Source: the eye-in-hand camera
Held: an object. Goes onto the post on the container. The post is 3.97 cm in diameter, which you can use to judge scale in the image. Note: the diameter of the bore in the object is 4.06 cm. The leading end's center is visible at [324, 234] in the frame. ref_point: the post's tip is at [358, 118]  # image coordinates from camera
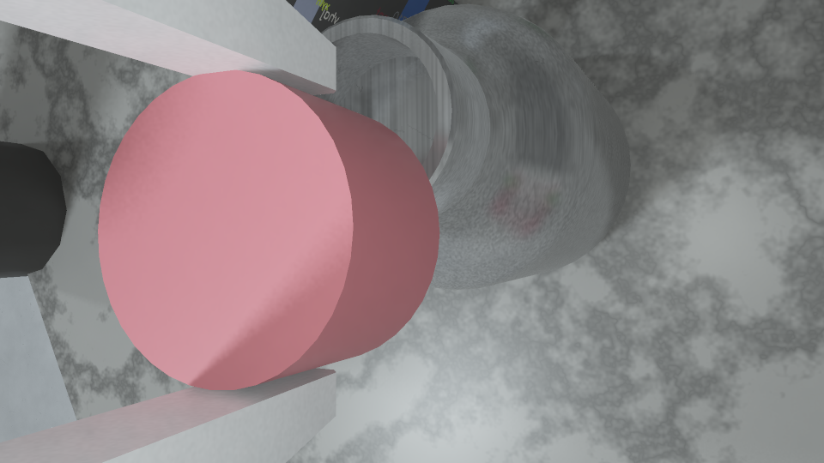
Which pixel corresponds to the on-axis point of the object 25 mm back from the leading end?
[230, 230]
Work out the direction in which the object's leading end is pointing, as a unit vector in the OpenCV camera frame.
[0.41, 0.03, 0.91]
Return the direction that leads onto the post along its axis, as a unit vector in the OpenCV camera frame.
[0.41, 0.00, 0.91]
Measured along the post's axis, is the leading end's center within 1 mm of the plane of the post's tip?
no
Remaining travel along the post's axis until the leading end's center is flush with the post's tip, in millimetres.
12.2 mm
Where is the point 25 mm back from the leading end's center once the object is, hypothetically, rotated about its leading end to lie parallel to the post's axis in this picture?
[230, 235]
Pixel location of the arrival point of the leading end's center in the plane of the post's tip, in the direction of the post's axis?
[358, 234]
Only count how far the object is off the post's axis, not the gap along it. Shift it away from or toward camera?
Away
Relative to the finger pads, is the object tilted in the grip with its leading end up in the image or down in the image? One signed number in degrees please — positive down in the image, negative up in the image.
2
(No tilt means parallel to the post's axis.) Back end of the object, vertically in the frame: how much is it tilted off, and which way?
2°, up
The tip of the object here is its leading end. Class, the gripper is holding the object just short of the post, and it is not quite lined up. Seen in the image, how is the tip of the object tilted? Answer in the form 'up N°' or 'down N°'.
down 2°
